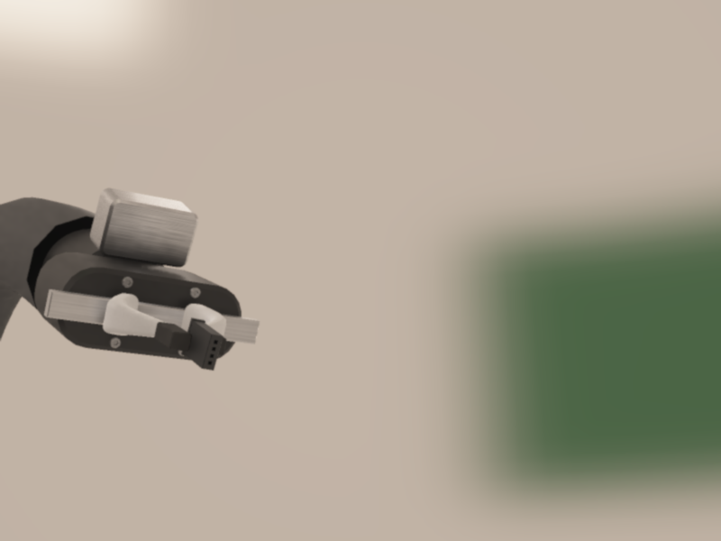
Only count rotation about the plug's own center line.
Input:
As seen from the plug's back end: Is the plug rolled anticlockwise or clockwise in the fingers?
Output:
Anticlockwise
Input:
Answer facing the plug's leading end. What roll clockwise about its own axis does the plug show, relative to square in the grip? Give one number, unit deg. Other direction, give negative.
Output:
3
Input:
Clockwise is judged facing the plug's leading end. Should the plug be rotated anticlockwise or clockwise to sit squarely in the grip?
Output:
Anticlockwise
